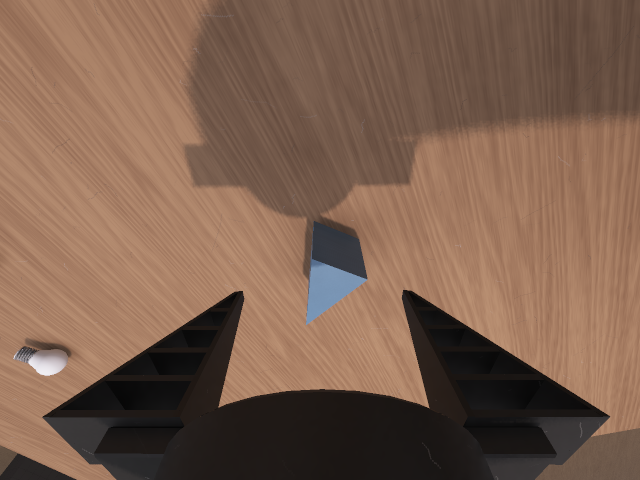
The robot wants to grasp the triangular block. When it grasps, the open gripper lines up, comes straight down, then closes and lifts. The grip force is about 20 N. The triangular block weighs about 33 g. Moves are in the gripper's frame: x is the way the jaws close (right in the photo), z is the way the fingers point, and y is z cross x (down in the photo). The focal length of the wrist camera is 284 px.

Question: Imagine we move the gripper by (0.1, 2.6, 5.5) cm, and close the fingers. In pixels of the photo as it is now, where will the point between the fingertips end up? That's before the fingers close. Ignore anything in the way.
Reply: (324, 264)

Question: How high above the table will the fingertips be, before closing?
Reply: 2.8 cm

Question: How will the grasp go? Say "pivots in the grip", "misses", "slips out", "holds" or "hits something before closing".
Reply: holds

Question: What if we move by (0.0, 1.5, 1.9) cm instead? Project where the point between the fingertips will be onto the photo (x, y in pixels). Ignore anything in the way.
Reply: (322, 291)

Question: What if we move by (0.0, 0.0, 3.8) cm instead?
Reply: (322, 243)

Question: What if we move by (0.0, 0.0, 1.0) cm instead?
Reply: (322, 278)

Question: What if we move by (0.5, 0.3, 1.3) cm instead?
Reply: (333, 278)

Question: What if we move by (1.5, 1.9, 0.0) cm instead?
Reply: (358, 328)

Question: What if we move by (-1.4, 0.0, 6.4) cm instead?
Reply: (299, 220)

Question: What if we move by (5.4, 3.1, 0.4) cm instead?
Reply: (439, 339)

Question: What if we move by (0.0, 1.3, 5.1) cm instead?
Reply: (322, 249)
